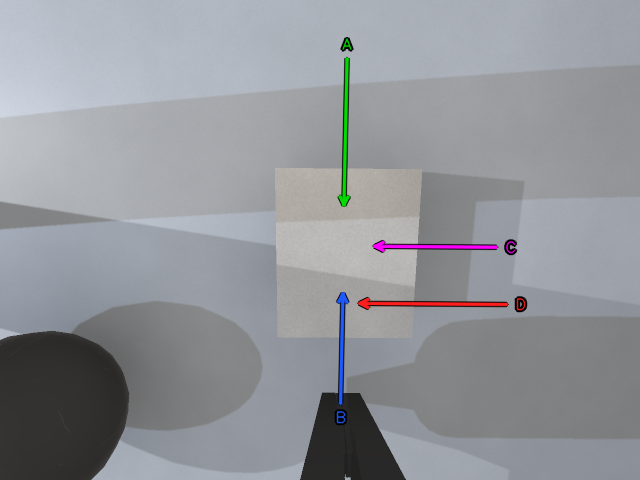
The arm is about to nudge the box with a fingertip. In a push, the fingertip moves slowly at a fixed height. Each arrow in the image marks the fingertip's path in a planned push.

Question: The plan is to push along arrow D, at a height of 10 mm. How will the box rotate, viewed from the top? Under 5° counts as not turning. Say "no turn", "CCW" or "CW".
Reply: CW
